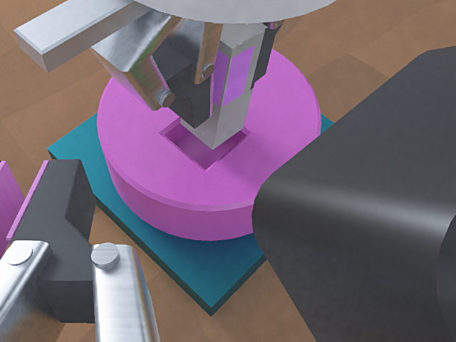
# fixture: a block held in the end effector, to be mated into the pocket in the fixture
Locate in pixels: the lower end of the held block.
(211, 126)

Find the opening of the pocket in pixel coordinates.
(205, 132)

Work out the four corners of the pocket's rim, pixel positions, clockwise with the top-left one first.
(163, 132), (205, 100), (246, 132), (205, 168)

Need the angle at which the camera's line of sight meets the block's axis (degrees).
43.7°

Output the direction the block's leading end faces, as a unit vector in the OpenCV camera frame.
[-0.15, 0.61, 0.78]

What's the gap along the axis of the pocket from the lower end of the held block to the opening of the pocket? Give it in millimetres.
4 mm

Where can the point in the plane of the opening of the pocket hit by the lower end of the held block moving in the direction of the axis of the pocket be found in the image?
(211, 131)

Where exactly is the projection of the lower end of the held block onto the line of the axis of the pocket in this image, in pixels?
(205, 127)

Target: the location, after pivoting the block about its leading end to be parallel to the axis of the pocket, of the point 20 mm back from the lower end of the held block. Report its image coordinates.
(212, 89)

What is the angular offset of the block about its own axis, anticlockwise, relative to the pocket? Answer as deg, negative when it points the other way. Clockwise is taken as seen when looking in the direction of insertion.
0.0

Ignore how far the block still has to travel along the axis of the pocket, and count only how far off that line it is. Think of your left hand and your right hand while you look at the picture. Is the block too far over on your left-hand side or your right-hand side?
It's too far over on the right-hand side.

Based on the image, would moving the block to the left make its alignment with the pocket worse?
No

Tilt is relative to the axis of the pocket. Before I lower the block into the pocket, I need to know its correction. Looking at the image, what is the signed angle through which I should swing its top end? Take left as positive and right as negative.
6.9°

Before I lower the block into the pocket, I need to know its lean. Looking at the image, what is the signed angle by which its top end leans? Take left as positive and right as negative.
-6.9°

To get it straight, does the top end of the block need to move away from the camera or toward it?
Toward

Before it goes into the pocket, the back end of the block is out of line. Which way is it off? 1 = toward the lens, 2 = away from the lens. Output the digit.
2
